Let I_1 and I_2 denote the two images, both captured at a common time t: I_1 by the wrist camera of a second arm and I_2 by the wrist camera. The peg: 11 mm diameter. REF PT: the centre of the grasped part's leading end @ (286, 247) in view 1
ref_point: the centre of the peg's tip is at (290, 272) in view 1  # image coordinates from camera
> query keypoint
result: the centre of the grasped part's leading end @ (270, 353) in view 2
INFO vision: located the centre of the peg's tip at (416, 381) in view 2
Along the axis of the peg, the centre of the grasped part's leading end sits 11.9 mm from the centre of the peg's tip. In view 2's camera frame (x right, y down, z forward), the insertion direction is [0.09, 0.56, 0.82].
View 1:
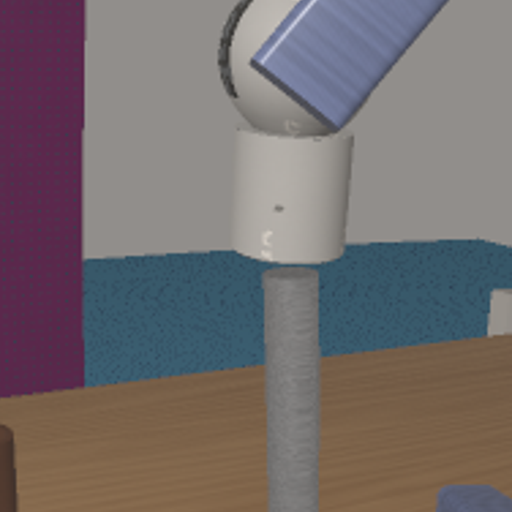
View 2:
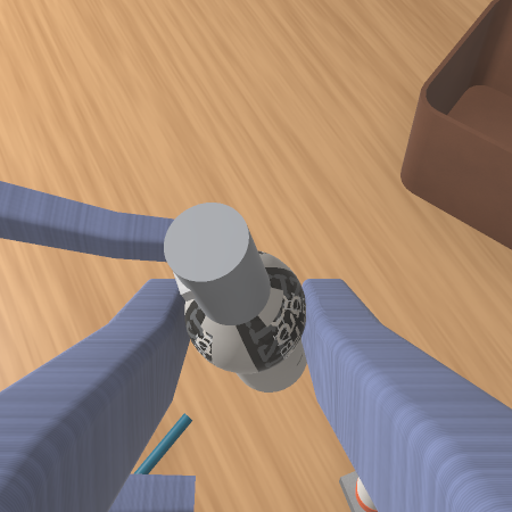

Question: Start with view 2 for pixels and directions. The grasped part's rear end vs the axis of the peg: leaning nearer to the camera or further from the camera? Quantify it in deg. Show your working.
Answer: Leading end at (270, 353)
50 mm back along its center line: (222, 270)
If it were straight, that would be at (251, 247)
The difference has a component of 24.4 px nearer to the camera
At about 5.16 px/mm, that's 24.4 / 5.16 = 4.7 mm
Its rear end leans asin(4.7 / 50) = 5° that way, so its leading end points further from the camera
Answer: nearer, 5°
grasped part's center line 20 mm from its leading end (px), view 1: (295, 122)
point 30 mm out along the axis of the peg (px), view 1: (287, 120)
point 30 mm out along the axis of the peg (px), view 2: (434, 333)
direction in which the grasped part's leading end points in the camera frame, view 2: [0.19, 0.49, 0.85]
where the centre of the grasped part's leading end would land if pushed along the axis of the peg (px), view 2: (273, 371)
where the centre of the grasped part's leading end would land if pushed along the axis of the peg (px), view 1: (288, 320)
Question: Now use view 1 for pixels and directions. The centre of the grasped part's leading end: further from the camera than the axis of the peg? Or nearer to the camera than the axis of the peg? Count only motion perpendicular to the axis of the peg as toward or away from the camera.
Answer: nearer
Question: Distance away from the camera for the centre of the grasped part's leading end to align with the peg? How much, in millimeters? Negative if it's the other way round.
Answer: 35.3
